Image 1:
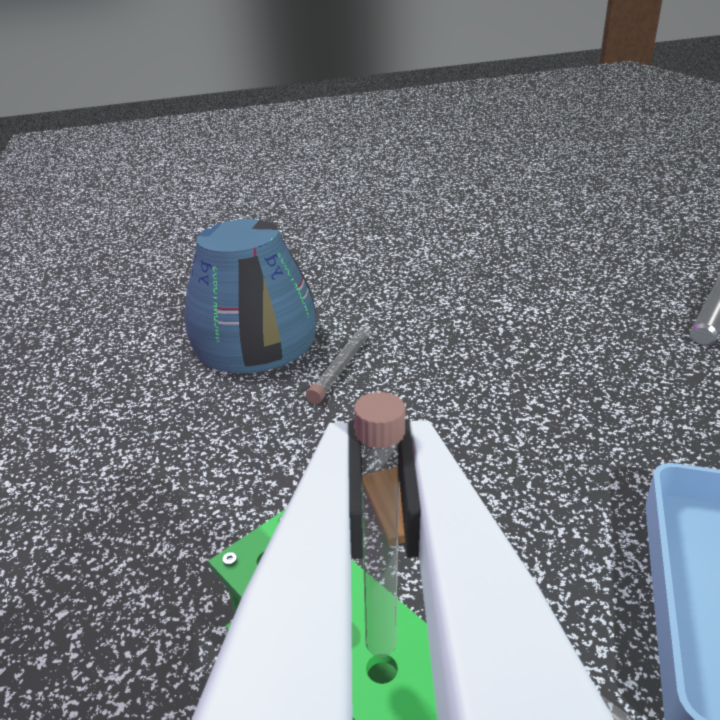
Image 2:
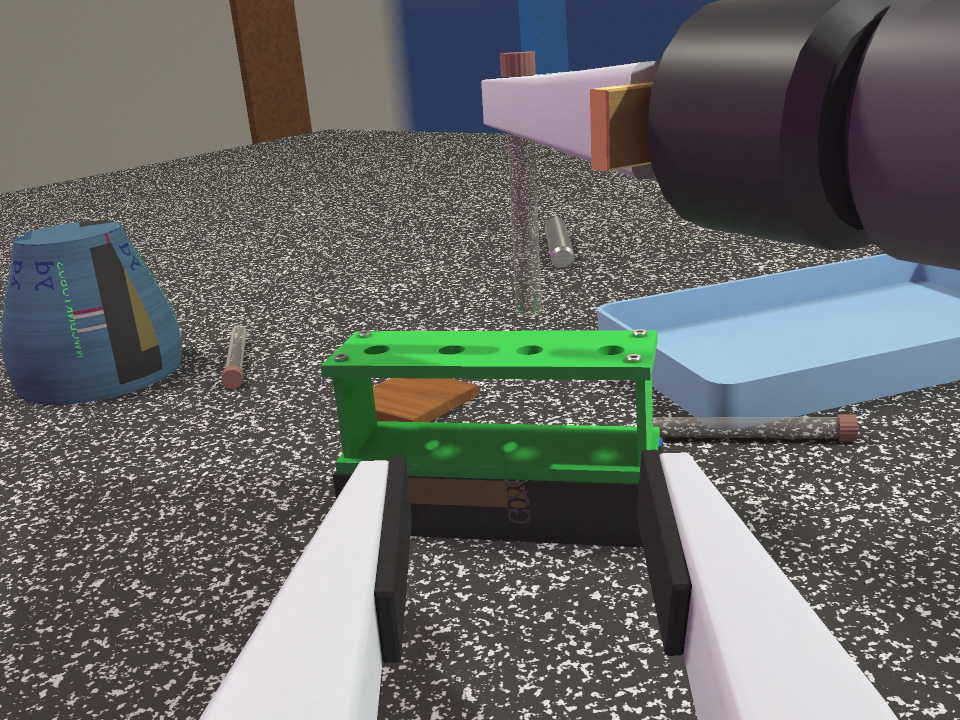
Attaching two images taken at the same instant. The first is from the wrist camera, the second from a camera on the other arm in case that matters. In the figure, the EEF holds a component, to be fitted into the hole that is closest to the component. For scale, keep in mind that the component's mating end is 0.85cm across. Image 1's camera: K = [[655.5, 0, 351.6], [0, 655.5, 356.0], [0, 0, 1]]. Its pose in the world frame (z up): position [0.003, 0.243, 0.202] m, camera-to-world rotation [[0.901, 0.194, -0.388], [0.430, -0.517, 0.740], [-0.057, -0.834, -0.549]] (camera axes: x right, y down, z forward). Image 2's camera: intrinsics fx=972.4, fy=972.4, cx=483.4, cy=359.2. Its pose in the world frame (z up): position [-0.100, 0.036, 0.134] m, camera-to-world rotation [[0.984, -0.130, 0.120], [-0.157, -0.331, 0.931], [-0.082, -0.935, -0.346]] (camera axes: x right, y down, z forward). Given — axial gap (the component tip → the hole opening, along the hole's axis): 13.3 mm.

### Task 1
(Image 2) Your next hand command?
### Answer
Move the component 0.7 mm left and 0.8 mm away from the camera. Then push it straight in.
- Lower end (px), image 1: [380, 644]
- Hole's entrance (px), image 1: [381, 668]
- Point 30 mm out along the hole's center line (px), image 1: [378, 603]
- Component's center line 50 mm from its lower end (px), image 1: [380, 517]
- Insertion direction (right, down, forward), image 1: [0.06, 0.83, 0.55]
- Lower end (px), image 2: [529, 313]
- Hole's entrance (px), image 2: [529, 350]
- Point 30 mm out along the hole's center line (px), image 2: [523, 263]
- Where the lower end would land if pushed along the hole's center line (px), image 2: [531, 350]
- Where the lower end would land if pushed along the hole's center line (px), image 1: [382, 671]

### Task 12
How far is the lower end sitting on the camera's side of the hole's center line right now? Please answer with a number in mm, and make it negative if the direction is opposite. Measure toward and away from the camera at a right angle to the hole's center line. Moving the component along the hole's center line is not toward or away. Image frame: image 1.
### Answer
1.0

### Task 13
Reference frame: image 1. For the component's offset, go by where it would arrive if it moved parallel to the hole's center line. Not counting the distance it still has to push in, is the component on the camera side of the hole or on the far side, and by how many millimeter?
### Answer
On the camera side, 1.0 mm.

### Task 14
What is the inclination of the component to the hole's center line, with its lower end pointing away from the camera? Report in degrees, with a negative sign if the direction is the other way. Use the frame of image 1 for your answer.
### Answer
0

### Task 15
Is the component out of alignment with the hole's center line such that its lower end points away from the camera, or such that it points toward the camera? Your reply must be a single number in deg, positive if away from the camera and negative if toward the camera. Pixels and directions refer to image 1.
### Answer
0
